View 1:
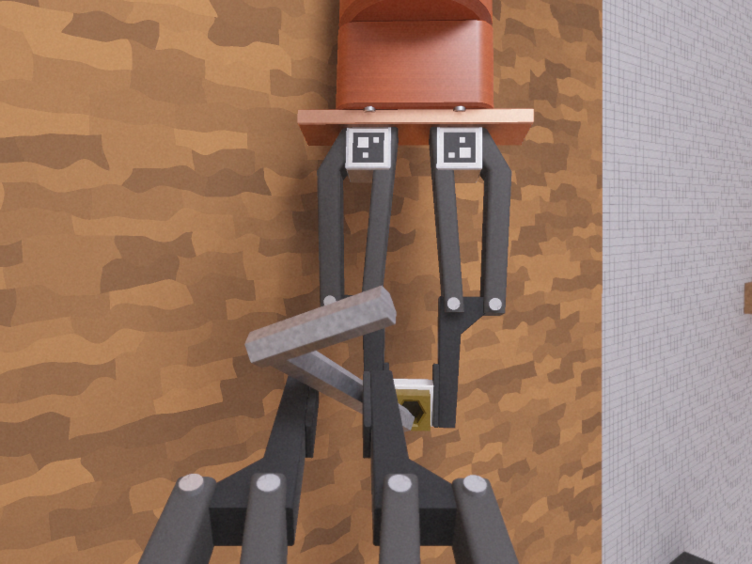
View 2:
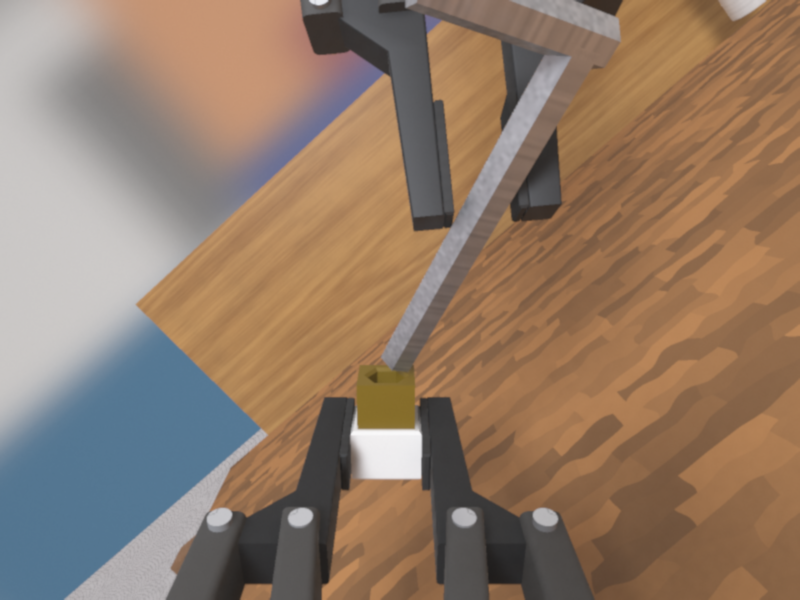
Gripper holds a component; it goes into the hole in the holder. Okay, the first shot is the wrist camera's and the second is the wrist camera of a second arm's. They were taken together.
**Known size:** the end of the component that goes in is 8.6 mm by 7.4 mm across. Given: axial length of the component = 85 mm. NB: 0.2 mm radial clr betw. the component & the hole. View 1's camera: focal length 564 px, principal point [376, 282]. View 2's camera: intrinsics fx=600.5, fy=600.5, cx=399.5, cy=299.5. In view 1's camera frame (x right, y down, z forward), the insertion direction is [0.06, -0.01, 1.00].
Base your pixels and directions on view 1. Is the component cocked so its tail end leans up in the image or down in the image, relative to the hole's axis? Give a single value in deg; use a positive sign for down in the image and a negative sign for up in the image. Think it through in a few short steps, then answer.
Leading end at [403, 421]
50 mm back along its center line: [336, 382]
If it were straight, that would be at [402, 472]
The difference has a component of 80.8 px up in the image
At about 3.86 px/mm, that's 80.8 / 3.86 = 20.9 mm
Its tail end leans asin(20.9 / 50) = 25° that way, so its leading end points down in the image
Answer: -25
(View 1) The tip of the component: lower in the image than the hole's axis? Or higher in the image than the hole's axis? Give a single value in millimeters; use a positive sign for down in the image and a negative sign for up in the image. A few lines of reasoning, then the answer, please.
Leading end at [403, 421], hole at [410, 413]
Gap along the axis ≈ 2.9 mm
Pushed straight in, it lands at [403, 419]
Its miss has a component of 6.2 px down in the image
Scale that way ≈ 2.9 px/mm
Offset = 6.2 / 2.9 = 2.1 mm
Answer: +2.1
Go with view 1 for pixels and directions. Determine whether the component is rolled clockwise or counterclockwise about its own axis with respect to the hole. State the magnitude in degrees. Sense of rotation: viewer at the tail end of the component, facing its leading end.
17° counterclockwise
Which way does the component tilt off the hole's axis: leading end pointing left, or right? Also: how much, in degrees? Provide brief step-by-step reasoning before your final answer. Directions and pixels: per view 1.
Leading end at [403, 421]
50 mm back along its center line: [336, 382]
If it were straight, that would be at [402, 472]
The difference has a component of 68.2 px left
At about 3.86 px/mm, that's 68.2 / 3.86 = 17.7 mm
Its tail end leans asin(17.7 / 50) = 21° that way, so its leading end points right
Answer: 21° right
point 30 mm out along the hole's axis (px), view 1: [411, 437]
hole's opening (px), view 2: [386, 374]
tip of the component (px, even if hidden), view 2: [396, 360]
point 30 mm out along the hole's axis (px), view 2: [385, 251]
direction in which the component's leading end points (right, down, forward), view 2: [-0.36, 0.69, 0.63]
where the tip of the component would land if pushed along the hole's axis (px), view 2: [396, 371]
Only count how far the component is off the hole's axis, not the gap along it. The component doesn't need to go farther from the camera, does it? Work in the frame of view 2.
No, it doesn't.
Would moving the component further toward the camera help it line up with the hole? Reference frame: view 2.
Yes
